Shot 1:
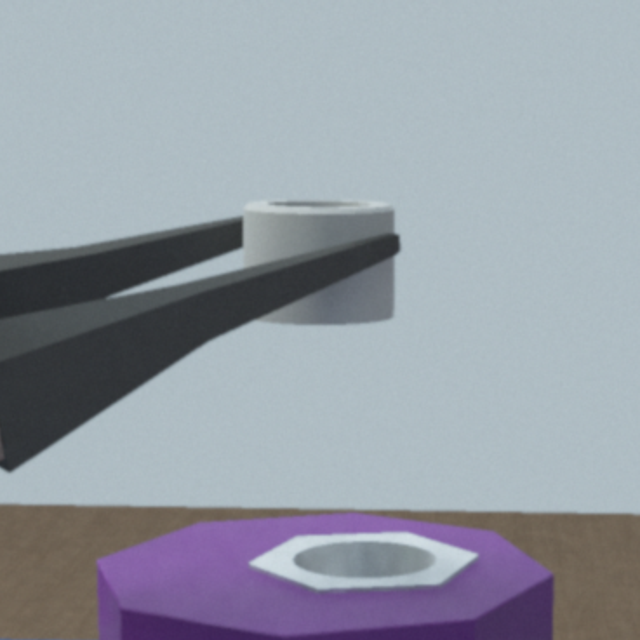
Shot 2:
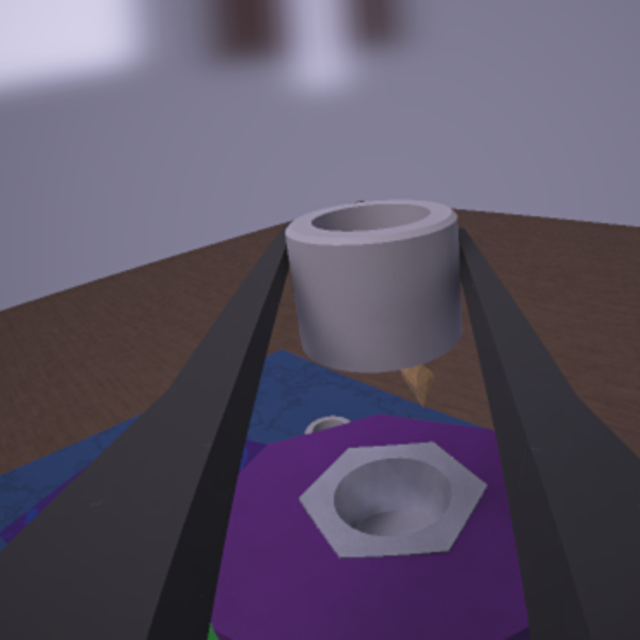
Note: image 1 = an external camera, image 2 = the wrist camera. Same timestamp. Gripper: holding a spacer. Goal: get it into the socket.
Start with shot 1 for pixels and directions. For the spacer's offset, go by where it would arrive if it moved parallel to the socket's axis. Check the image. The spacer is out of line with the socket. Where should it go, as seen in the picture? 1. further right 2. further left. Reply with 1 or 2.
1

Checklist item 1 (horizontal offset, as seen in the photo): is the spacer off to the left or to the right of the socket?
Left

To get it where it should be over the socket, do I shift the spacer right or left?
right

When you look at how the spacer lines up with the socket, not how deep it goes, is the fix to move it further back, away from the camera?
Yes
